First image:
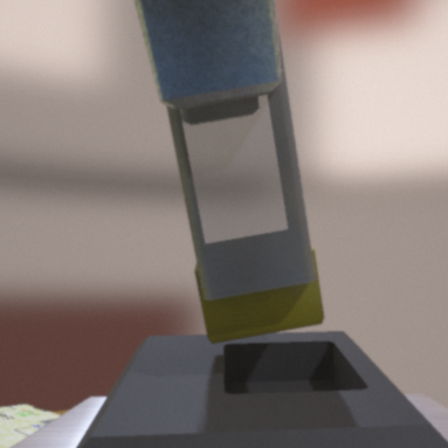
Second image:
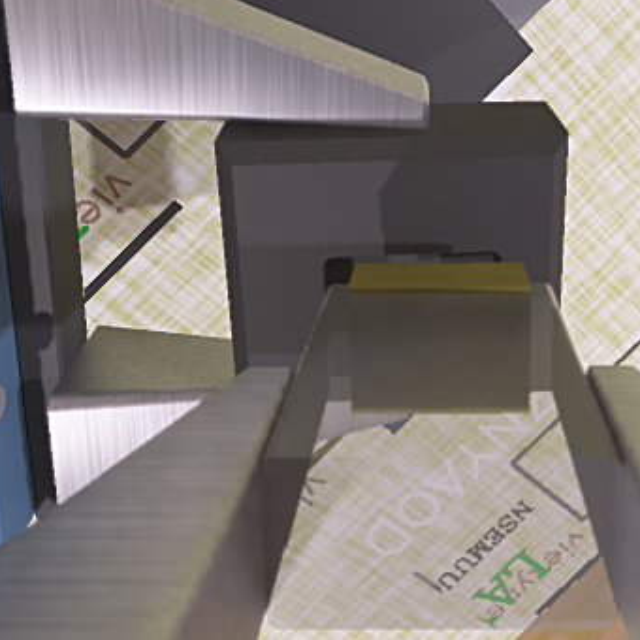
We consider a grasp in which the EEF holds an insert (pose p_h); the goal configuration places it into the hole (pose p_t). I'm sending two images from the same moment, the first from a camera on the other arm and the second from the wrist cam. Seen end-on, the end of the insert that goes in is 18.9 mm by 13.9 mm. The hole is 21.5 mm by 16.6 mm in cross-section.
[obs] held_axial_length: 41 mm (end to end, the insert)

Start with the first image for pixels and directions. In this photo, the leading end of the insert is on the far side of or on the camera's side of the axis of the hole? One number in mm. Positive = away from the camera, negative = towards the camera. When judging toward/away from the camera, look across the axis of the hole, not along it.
2.4

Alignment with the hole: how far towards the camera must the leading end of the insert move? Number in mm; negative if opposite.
2.4

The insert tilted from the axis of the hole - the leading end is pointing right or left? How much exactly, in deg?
right, 9°

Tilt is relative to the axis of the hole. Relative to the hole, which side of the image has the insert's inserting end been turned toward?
Right

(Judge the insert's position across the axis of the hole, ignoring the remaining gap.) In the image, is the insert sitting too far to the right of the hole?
No

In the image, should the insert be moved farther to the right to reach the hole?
Yes

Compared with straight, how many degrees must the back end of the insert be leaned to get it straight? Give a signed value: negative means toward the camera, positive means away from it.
+6°

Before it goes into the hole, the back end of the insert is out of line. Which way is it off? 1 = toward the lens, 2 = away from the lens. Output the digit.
1
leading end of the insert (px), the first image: [261, 312]
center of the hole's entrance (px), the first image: [286, 363]
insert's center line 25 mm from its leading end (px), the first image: [229, 123]
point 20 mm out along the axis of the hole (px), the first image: [285, 210]
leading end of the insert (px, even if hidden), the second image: [439, 319]
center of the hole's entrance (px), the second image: [413, 315]
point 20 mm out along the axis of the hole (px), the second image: [425, 416]
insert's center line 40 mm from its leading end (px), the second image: [441, 535]
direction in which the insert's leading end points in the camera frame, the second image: [0.01, -0.16, 0.99]
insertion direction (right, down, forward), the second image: [-0.07, -0.32, 0.95]
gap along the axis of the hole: 6.3 mm
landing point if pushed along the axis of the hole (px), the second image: [435, 292]
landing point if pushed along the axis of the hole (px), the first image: [262, 358]
